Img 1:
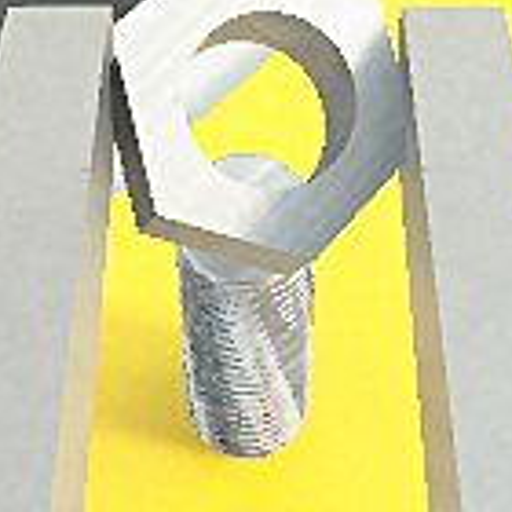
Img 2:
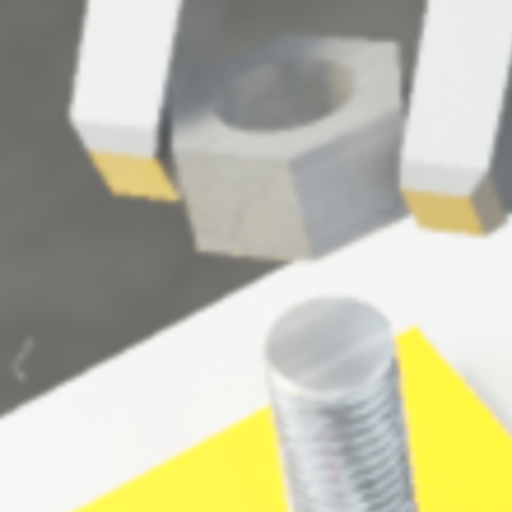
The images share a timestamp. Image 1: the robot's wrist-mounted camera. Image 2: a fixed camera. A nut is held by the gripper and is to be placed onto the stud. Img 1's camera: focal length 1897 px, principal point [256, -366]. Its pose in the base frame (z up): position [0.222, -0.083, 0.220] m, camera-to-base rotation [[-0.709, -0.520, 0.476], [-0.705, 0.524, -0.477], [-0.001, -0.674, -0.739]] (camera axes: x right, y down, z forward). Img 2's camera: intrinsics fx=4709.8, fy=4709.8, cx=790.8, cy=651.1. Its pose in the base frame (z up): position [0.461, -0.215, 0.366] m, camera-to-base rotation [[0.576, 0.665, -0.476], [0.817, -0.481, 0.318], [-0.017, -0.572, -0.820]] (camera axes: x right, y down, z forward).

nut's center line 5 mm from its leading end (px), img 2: [296, 138]
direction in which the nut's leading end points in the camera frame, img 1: [-0.19, 0.41, 0.89]
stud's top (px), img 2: [328, 343]
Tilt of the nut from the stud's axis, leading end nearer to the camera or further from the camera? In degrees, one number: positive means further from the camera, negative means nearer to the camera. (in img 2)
-20
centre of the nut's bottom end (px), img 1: [243, 124]
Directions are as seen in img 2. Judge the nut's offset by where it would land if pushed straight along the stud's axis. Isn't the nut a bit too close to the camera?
No
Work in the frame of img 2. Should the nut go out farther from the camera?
No
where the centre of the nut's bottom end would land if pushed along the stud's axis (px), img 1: [245, 231]
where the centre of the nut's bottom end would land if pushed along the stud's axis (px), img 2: [332, 332]
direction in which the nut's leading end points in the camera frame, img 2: [0.15, 0.80, 0.58]
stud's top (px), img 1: [245, 216]
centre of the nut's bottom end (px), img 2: [311, 200]
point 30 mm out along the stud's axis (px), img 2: [285, 66]
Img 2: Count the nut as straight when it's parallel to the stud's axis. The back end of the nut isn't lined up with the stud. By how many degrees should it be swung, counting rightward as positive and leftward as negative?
+4°
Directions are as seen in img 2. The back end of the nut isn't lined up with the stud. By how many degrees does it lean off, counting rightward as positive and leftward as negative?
-4°
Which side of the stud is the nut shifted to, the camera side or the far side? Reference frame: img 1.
The camera side, 1.0 mm.
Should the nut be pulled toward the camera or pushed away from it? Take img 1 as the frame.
pushed
